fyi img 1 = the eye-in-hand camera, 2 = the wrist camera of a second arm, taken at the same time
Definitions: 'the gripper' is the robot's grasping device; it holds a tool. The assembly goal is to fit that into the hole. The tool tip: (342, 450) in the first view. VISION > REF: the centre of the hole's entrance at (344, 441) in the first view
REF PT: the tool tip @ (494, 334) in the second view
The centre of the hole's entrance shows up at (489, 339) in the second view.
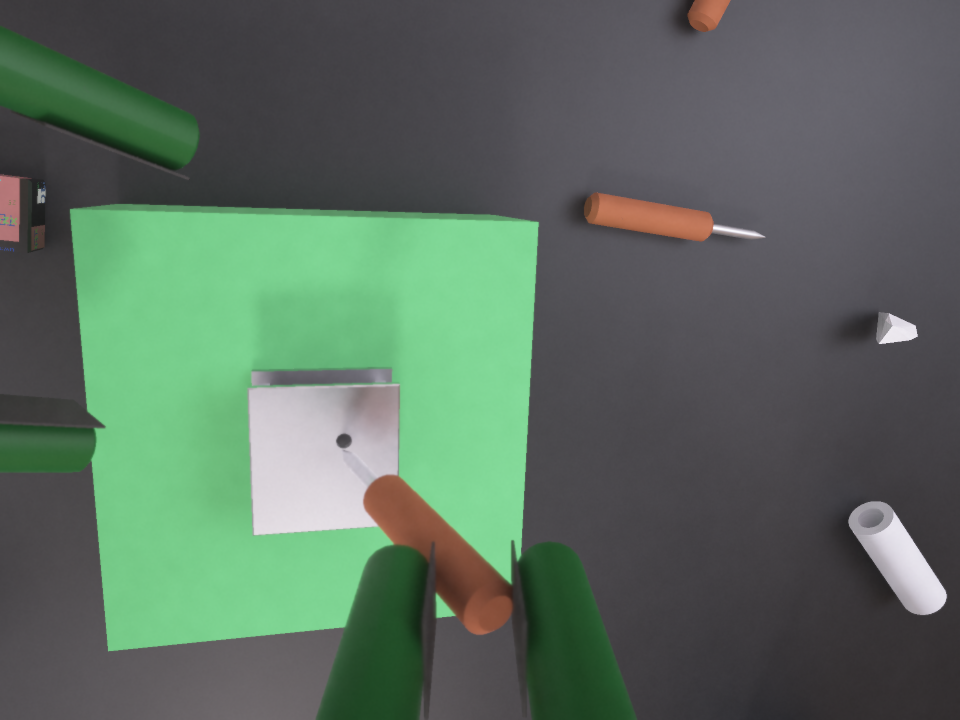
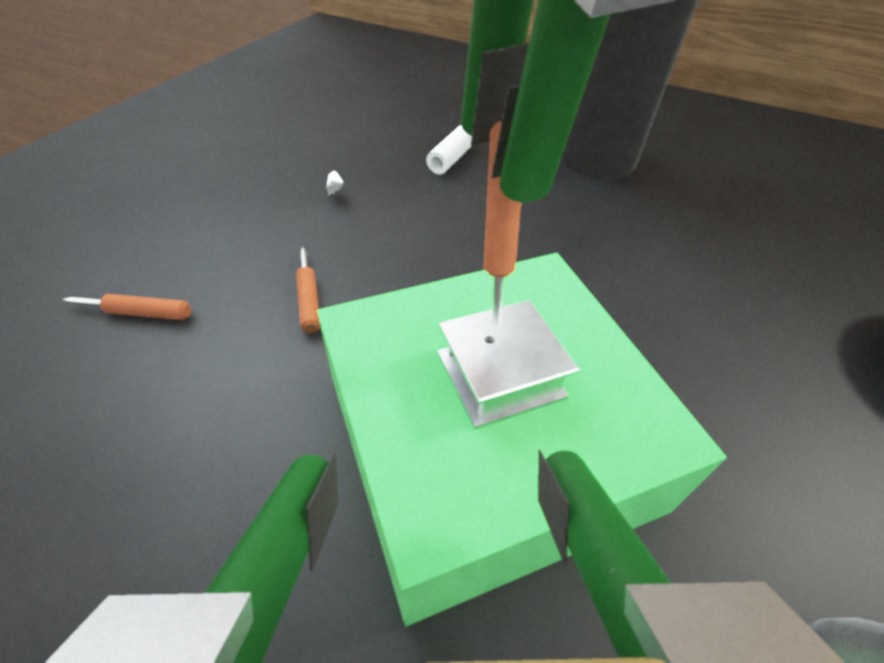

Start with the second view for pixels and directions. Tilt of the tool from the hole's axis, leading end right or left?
Right
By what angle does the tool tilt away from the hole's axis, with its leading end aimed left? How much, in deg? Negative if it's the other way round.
-5
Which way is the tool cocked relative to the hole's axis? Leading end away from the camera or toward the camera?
Toward
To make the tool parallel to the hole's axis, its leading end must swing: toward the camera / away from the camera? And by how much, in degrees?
18° away
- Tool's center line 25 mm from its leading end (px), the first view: (381, 491)
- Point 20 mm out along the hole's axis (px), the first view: (348, 468)
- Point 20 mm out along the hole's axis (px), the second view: (495, 303)
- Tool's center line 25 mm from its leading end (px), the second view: (498, 274)
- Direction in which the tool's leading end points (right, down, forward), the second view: [-0.01, 0.87, 0.49]
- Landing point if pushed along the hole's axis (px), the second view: (493, 339)
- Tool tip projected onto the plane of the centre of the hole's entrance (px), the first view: (341, 446)
